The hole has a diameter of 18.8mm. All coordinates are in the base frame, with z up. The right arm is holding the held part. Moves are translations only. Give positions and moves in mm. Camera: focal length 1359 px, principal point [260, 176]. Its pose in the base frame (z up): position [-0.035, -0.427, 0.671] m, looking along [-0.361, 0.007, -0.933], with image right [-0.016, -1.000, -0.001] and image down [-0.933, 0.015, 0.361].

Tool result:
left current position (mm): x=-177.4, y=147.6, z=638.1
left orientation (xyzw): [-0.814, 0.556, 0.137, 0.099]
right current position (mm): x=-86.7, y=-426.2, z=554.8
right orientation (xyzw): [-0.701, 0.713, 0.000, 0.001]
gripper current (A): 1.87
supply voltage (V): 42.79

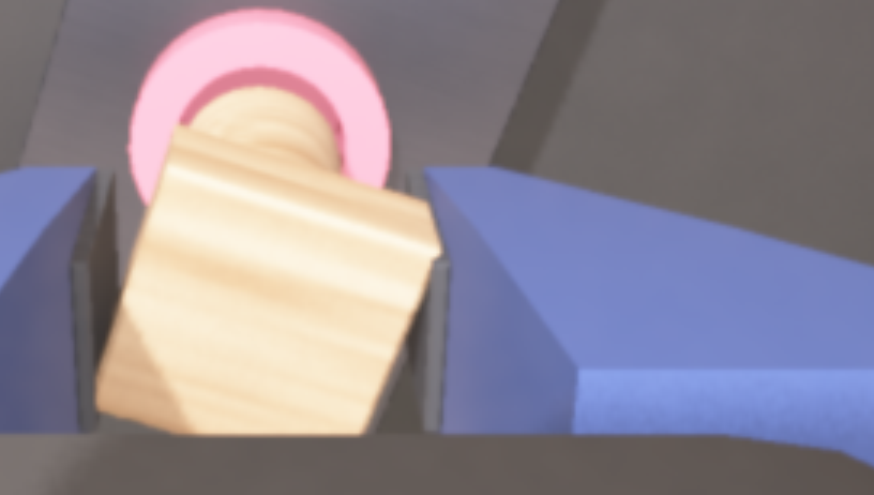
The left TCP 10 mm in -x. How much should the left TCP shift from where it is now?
x=-10.0, y=0.0, z=0.0
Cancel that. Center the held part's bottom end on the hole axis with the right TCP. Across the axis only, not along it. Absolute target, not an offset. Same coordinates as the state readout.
x=-86.7, y=-426.2, z=554.8
